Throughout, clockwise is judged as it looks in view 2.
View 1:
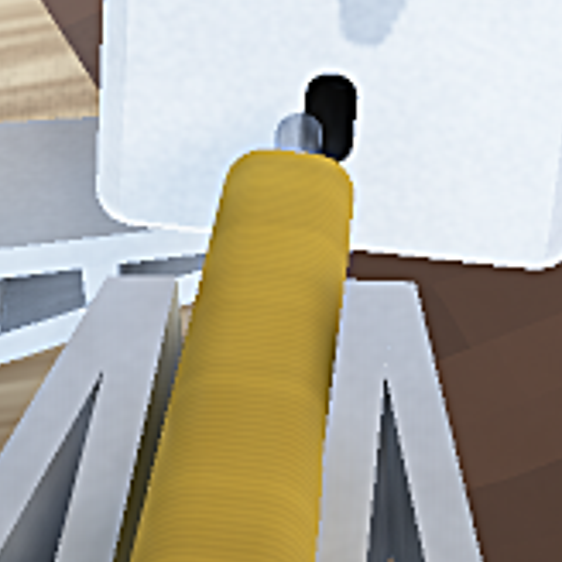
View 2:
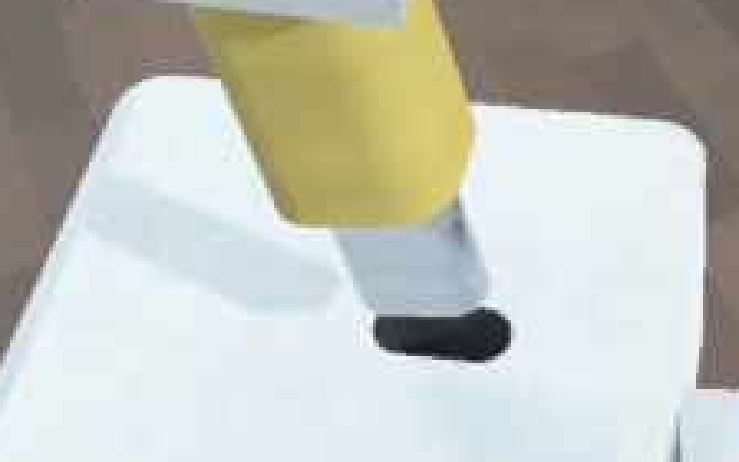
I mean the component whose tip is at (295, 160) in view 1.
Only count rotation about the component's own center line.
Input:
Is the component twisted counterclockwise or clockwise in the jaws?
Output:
Clockwise
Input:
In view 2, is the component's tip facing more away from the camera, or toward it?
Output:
Away
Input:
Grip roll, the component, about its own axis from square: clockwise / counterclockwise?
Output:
Clockwise
